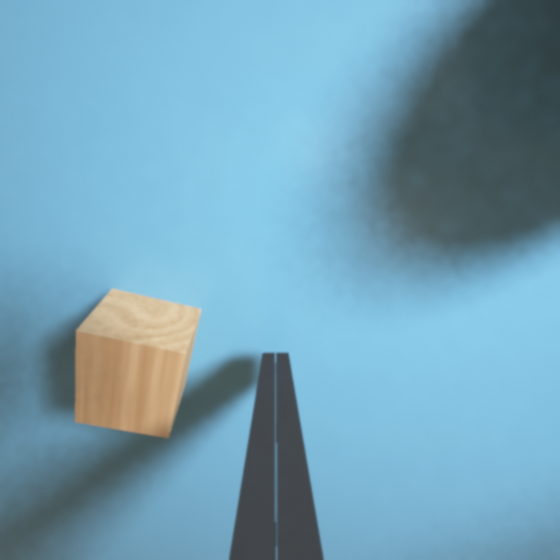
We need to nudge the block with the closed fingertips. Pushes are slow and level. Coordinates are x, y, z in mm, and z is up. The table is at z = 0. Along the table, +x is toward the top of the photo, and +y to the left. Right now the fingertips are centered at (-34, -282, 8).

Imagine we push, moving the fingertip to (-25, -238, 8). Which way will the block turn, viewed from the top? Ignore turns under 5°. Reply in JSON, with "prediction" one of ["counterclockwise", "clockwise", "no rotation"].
{"prediction": "counterclockwise"}

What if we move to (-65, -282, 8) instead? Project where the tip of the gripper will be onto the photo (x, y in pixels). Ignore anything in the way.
(276, 432)

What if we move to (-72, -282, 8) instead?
(276, 445)
